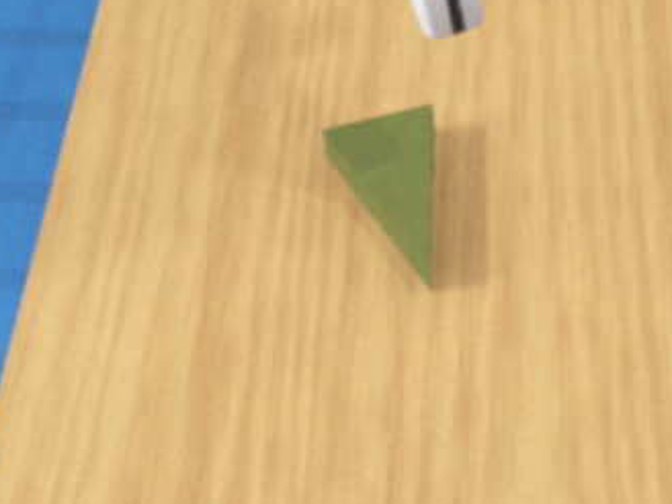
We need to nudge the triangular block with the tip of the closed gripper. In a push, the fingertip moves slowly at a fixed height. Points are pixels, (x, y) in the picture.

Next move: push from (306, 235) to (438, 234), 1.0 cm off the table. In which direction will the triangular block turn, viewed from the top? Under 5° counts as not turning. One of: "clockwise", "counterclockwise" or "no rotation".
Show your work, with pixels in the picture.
In the picture, it goes mostly right.
The center of mass is at (395, 176). Projected to the push's height, it's at (394, 171).
The push's line passes below the center of mass.
Pushing right, below the center of mass, turns it counterclockwise.
Answer: counterclockwise
